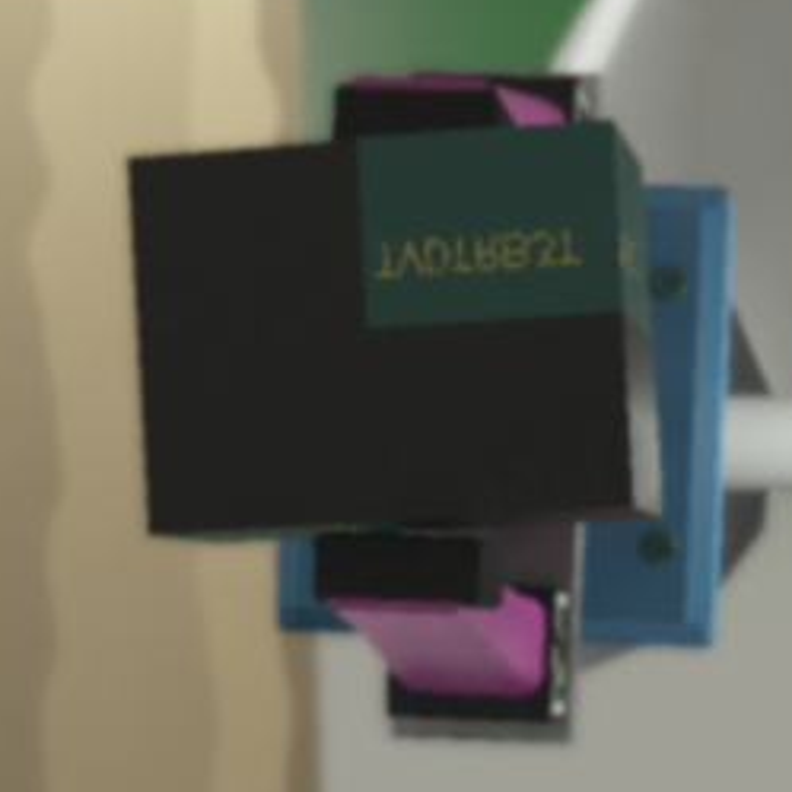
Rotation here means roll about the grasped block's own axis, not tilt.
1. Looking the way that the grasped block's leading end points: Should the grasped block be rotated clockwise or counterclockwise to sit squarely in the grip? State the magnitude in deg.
6° counterclockwise
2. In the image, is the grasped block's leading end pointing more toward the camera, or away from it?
Toward
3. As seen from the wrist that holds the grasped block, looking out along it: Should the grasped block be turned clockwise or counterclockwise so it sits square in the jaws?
Counterclockwise
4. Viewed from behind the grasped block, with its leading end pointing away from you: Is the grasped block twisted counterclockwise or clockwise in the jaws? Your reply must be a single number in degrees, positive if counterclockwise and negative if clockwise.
-6
